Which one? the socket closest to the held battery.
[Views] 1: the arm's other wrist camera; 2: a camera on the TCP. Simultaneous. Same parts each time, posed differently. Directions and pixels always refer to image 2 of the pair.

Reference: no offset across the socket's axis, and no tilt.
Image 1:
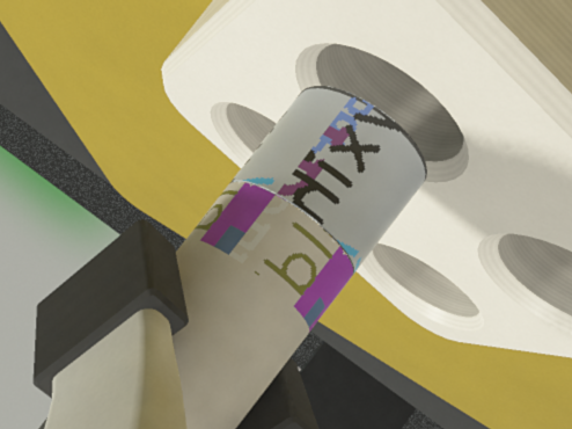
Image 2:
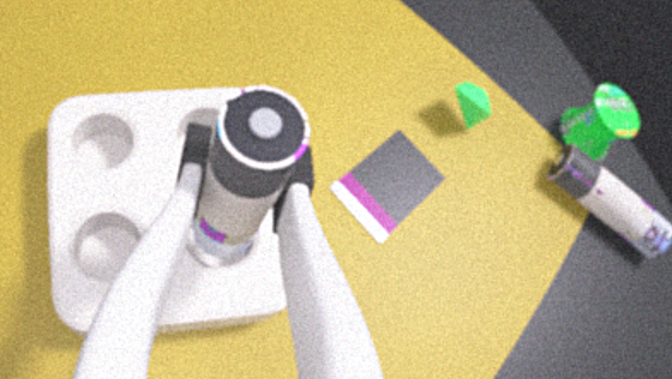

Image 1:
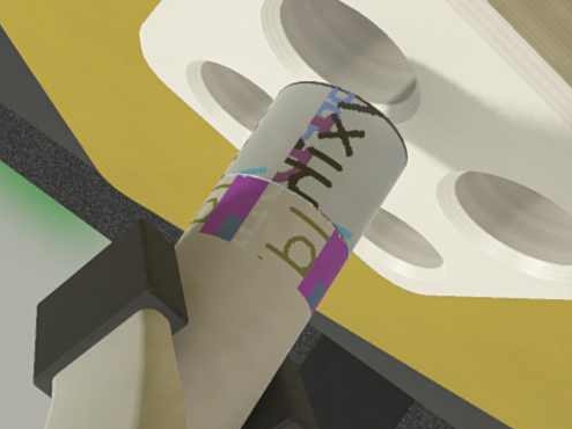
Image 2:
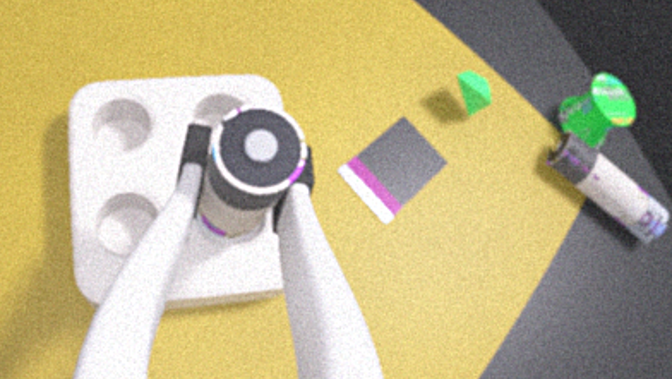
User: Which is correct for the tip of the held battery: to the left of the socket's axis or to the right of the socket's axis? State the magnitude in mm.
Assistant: Left, 2.5 mm

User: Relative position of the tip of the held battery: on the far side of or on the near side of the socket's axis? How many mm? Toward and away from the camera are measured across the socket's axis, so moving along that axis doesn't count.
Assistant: Near side, 5.8 mm
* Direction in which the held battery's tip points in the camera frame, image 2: [-0.18, 0.26, 0.95]
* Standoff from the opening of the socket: 8.3 mm

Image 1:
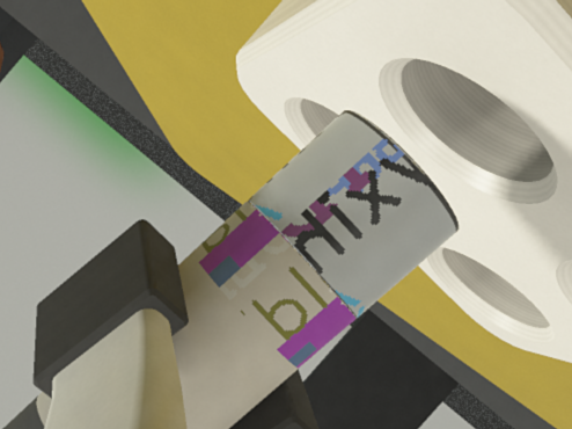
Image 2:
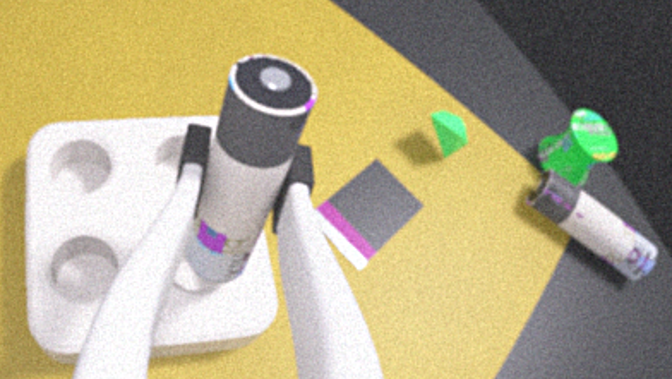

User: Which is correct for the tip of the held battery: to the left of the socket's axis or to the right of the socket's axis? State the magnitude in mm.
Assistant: Right, 5.3 mm

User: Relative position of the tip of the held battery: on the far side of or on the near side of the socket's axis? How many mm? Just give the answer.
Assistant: Near side, 1.7 mm
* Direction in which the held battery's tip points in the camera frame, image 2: [-0.24, 0.64, 0.73]
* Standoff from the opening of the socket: 9.1 mm
